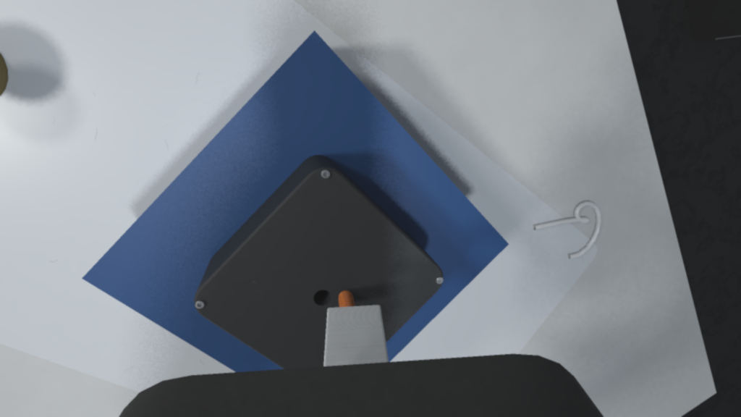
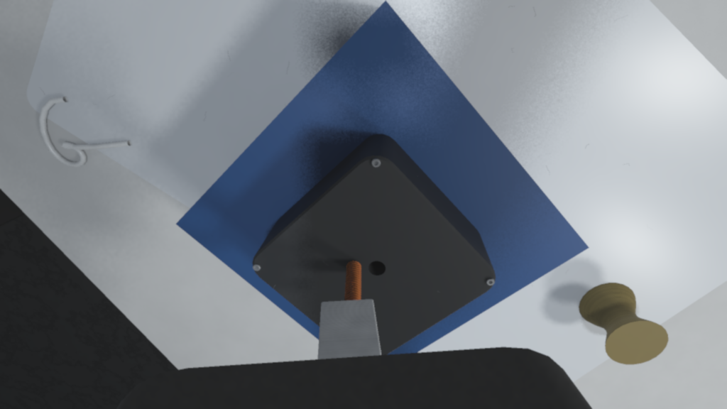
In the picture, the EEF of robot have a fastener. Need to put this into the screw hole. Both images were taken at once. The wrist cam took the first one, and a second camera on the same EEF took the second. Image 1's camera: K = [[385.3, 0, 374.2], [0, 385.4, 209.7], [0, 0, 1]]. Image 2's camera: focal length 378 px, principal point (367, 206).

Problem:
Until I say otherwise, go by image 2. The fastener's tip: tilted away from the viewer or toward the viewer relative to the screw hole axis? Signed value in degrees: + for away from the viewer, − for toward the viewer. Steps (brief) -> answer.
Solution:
Tip at (353, 266)
20 mm back along its center line: (352, 292)
If it were straight, that would be at (349, 290)
The difference has a component of 2.1 px away from the viewer
At about 1.66 px/mm, that's 2.1 / 1.66 = 1.3 mm
Its tail end leans asin(1.3 / 20) = 4° that way, so its tip points toward the viewer
=> -4
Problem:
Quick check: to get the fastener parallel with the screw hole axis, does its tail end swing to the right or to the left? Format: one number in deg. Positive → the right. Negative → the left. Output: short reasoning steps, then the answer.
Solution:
Tip at (353, 266)
20 mm back along its center line: (352, 292)
If it were straight, that would be at (349, 290)
The difference has a component of 3.9 px to the right
At about 2.07 px/mm, that's 3.9 / 2.07 = 1.9 mm
Its tail end leans asin(1.9 / 20) = 5° that way, so its tip points to the left
=> -5
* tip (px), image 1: (345, 297)
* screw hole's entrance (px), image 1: (322, 297)
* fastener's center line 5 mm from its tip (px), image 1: (346, 301)
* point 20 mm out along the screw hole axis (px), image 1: (326, 318)
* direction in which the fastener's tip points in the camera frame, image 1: [-0.14, -0.22, 0.97]
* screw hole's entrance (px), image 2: (377, 268)
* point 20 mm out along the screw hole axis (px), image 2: (374, 292)
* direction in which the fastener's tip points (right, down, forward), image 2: [-0.01, -0.49, 0.87]
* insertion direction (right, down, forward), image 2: [0.08, -0.42, 0.90]
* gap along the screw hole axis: 0.6 mm
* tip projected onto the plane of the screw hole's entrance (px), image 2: (353, 265)
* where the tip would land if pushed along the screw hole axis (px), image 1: (345, 296)
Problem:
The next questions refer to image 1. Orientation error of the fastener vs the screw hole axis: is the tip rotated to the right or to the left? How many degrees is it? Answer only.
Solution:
4° right
